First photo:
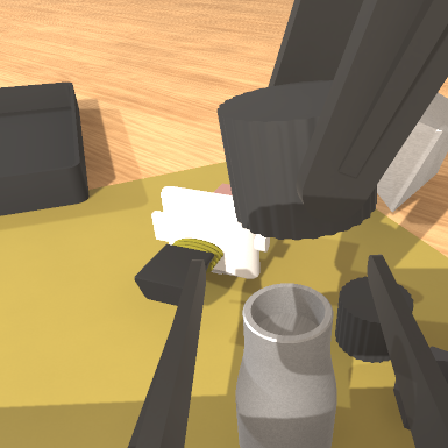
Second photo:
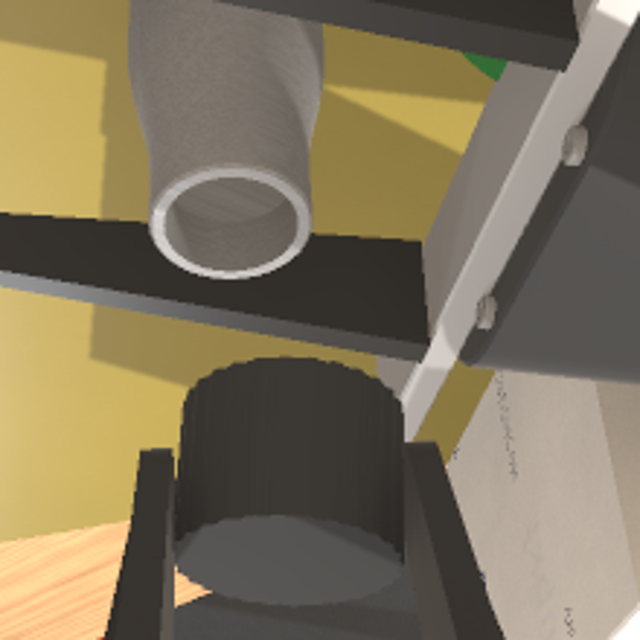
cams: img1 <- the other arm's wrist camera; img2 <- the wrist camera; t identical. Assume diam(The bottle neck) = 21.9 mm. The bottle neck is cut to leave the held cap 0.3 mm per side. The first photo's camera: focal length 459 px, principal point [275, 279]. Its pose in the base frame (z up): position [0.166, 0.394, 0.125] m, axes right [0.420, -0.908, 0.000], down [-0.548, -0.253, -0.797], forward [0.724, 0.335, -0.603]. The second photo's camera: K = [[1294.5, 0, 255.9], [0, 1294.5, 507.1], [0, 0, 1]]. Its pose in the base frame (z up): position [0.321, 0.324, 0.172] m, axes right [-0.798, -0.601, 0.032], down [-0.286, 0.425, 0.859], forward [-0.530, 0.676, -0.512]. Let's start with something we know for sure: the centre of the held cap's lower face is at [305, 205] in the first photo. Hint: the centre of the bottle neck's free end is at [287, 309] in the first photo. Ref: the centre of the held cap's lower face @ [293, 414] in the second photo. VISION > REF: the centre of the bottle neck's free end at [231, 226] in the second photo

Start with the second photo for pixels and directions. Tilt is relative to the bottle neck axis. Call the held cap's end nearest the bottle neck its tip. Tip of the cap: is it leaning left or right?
Right.

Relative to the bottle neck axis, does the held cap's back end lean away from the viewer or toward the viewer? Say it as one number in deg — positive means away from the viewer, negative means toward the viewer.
5

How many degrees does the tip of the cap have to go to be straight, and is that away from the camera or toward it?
5°, away from the camera

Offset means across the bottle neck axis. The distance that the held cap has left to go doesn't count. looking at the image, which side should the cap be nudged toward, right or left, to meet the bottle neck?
left

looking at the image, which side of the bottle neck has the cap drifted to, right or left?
right

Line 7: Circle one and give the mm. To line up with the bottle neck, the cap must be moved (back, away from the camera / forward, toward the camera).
Back, away from the camera, 1 mm

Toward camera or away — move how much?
1 mm away from the camera.
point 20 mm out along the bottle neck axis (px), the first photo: [289, 239]
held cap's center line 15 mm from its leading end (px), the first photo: [298, 125]
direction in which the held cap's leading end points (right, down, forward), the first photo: [0.11, 0.83, 0.55]
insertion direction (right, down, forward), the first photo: [0.00, 0.80, 0.60]
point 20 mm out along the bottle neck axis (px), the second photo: [234, 345]
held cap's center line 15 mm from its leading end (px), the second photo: [288, 528]
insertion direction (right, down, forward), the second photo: [-0.03, -0.86, 0.51]
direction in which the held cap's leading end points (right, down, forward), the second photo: [0.05, -0.90, 0.42]
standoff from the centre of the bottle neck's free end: 32 mm
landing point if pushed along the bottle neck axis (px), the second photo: [282, 218]
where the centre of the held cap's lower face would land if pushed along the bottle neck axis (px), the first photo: [299, 327]

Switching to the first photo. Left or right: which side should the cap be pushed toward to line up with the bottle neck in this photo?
left

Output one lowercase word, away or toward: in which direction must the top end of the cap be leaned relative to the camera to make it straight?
toward

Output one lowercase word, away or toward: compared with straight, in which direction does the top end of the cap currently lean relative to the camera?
away
